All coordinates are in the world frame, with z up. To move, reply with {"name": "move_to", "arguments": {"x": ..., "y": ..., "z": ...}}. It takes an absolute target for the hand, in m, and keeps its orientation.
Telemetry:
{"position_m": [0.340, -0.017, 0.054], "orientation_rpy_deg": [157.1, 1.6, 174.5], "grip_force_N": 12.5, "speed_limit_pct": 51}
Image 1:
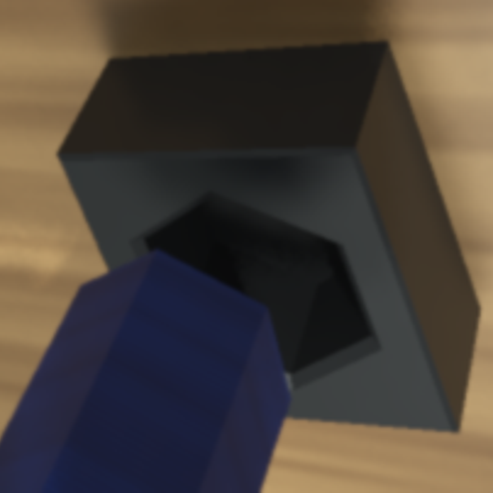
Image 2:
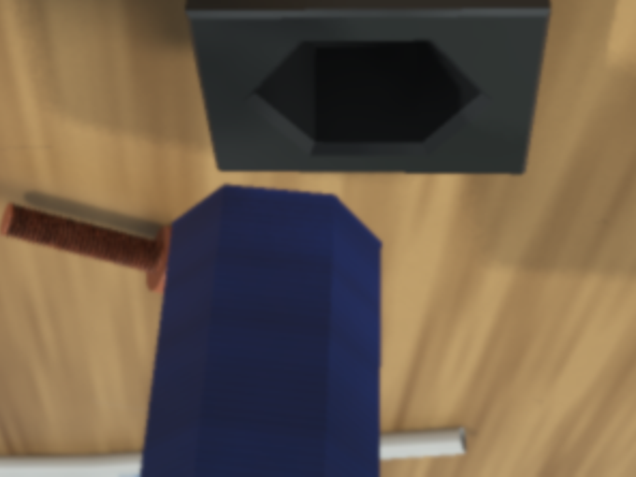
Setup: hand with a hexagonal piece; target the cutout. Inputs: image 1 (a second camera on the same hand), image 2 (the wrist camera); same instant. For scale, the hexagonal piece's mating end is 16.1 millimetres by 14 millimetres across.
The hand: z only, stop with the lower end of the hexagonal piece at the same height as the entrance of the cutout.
{"name": "move_to", "arguments": {"x": 0.340, "y": -0.017, "z": 0.042}}
